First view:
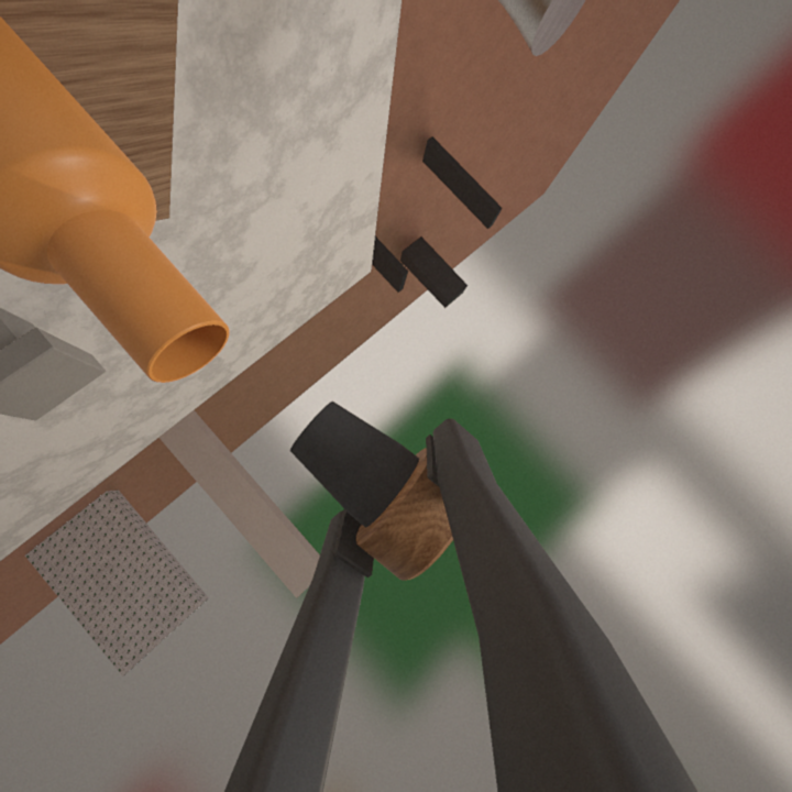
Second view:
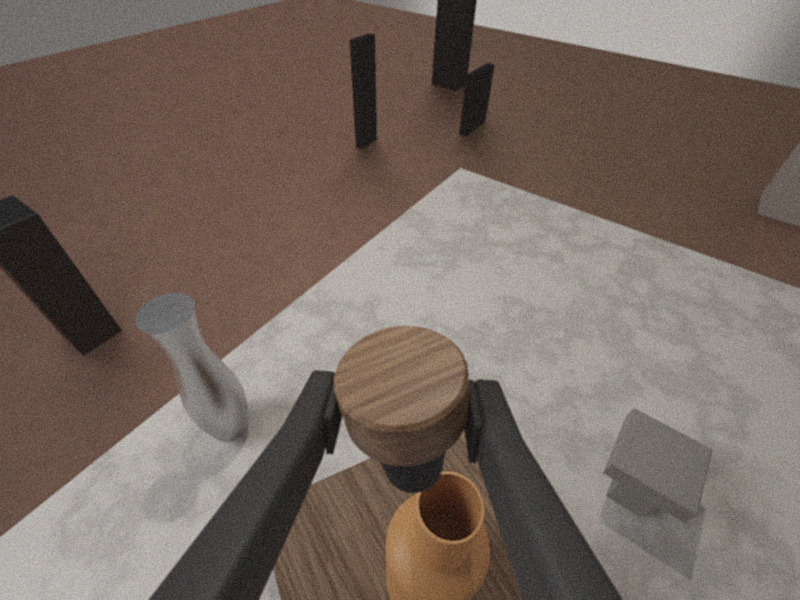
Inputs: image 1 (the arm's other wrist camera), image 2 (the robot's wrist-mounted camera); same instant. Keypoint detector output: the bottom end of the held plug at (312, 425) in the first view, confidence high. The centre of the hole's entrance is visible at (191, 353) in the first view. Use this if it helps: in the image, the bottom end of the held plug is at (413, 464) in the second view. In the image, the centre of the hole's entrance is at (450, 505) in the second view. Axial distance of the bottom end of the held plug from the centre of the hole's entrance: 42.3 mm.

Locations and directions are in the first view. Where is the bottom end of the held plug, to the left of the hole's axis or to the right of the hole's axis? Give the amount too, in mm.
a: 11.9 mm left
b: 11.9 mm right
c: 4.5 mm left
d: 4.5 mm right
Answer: b

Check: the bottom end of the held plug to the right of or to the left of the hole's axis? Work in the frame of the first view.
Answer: Right

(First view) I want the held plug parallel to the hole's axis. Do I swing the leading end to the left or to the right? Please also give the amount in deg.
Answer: Right, 9 degrees

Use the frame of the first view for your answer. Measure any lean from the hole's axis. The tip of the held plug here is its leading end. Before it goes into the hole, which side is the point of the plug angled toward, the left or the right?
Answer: It's angled toward the left.

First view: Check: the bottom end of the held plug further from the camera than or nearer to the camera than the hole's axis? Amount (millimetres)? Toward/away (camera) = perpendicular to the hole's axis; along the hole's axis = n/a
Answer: Nearer, 10.8 mm

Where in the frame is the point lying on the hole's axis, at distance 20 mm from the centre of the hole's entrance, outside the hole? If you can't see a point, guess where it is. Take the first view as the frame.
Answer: (234, 402)

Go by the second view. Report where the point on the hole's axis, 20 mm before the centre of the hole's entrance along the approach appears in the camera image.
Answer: (456, 486)

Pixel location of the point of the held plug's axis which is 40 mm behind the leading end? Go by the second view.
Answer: (402, 383)

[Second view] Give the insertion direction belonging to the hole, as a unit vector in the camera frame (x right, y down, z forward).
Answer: [-0.02, 0.69, 0.72]

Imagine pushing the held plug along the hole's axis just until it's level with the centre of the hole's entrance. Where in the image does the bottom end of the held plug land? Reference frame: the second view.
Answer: (408, 508)

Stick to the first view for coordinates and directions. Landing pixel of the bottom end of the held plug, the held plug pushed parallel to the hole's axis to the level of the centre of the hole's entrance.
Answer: (214, 315)

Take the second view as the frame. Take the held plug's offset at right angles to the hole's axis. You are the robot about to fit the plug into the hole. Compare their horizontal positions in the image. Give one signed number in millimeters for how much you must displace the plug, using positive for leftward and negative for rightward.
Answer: -15.1 mm

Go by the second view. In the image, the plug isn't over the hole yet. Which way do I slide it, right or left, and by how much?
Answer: Right, 15.1 mm
